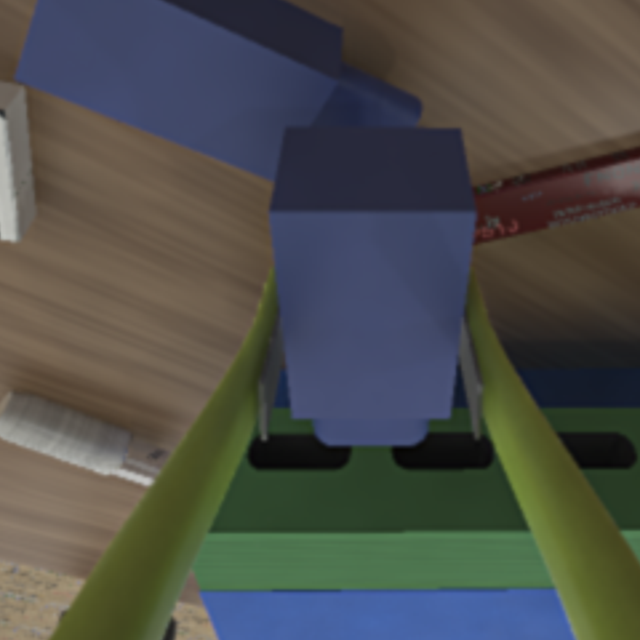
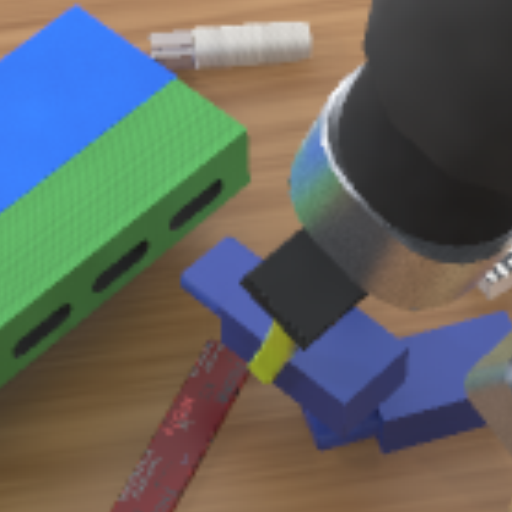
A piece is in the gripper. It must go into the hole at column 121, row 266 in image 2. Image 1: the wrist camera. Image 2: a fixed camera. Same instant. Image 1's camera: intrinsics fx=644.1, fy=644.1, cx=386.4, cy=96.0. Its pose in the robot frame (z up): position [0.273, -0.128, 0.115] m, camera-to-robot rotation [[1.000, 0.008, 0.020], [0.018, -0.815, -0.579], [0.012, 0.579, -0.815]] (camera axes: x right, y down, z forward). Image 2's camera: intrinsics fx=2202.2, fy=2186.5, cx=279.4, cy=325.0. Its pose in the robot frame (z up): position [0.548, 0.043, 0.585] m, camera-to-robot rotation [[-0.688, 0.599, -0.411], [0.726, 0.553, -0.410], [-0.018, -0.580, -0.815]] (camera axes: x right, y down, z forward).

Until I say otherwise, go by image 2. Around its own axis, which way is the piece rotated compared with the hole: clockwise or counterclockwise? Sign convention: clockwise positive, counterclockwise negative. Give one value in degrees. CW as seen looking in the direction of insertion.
0.0
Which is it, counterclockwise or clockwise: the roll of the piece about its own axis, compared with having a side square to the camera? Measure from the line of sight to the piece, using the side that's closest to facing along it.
clockwise
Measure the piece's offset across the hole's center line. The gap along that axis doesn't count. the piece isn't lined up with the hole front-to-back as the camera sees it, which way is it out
back, away from the camera
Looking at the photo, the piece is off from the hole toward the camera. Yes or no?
No
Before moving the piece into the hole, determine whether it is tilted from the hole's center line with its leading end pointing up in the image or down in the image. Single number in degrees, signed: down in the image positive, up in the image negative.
-0.7
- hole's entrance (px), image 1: (442, 450)
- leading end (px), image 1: (371, 427)
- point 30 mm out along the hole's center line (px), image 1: (452, 378)
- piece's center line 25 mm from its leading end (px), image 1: (371, 353)
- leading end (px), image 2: (205, 261)
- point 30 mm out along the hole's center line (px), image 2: (189, 319)
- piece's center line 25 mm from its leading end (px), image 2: (264, 306)
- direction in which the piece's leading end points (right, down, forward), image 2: [-0.73, -0.57, 0.39]
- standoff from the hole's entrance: 21 mm
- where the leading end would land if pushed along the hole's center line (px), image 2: (158, 225)
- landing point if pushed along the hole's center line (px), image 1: (370, 474)
